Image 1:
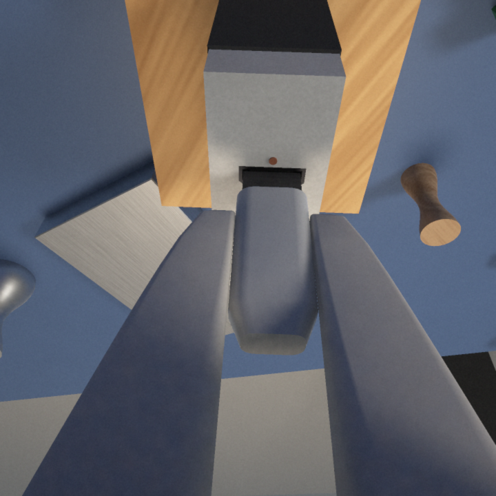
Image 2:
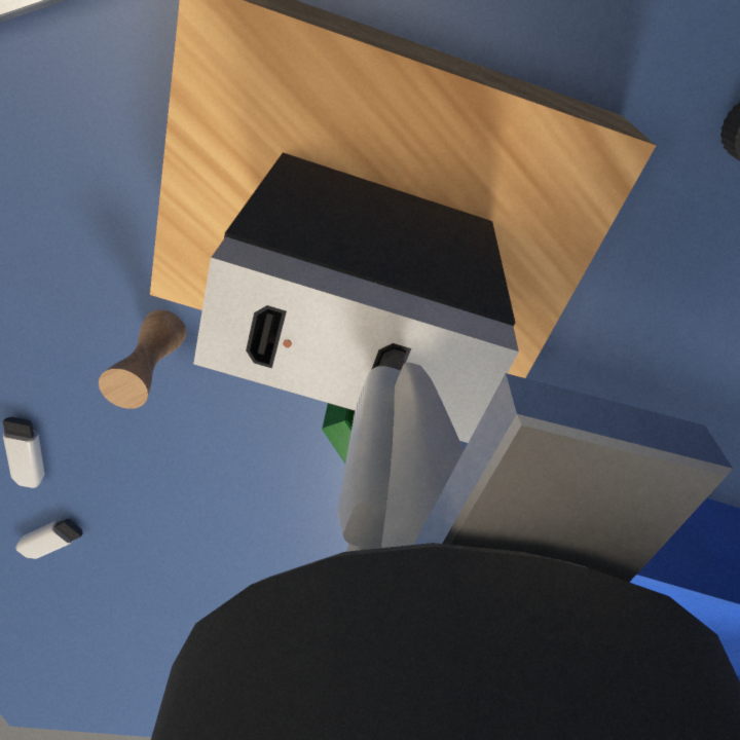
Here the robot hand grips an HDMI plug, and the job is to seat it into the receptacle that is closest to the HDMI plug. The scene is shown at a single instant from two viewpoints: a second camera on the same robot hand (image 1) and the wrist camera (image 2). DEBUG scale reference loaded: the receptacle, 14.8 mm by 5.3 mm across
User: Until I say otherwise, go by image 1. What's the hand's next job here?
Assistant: It's lined up and straight, so guide it straight in.
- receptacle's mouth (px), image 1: [271, 178]
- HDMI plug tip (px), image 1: [271, 178]
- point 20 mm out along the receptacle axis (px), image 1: [271, 235]
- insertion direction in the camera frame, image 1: [0.04, -0.73, 0.68]
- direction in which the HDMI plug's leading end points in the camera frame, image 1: [0.03, -0.74, 0.68]
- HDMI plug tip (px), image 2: [386, 372]
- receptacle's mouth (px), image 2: [386, 372]
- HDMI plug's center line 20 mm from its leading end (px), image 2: [379, 427]
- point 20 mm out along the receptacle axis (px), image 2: [380, 427]
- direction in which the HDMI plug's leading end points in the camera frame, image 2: [0.09, -0.57, 0.82]
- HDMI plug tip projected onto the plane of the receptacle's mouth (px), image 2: [386, 372]
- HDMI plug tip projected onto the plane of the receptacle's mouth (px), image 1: [271, 178]
